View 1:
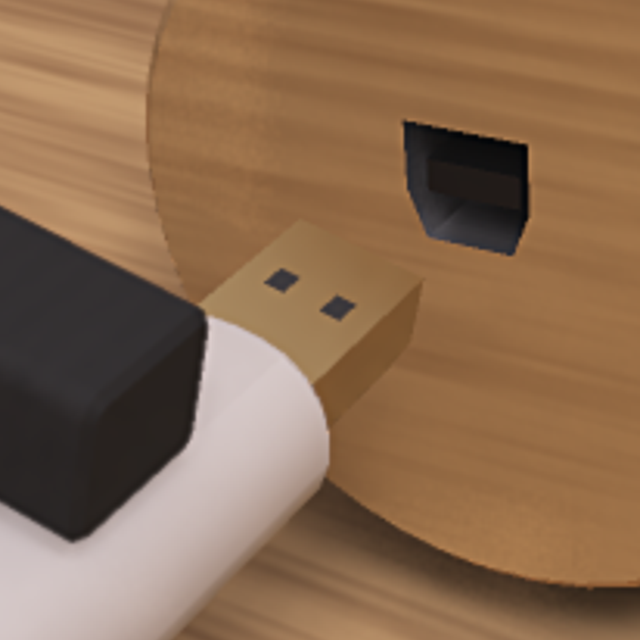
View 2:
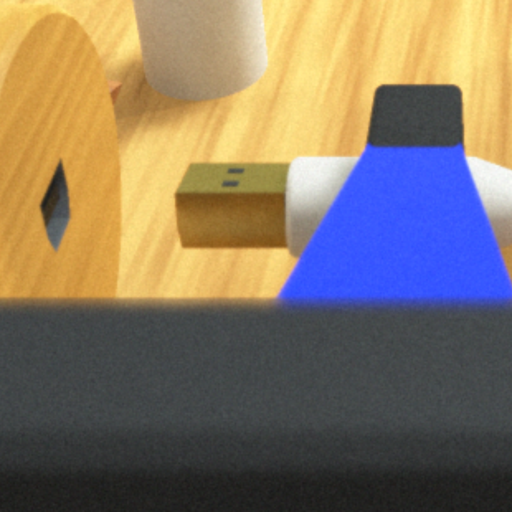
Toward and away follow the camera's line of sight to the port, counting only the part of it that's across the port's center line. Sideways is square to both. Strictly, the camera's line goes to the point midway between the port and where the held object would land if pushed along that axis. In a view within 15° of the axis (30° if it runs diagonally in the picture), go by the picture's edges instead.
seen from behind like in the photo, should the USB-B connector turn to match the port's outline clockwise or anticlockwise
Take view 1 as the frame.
anticlockwise
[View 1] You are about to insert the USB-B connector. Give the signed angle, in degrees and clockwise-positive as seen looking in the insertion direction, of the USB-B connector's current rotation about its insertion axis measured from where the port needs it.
+14°
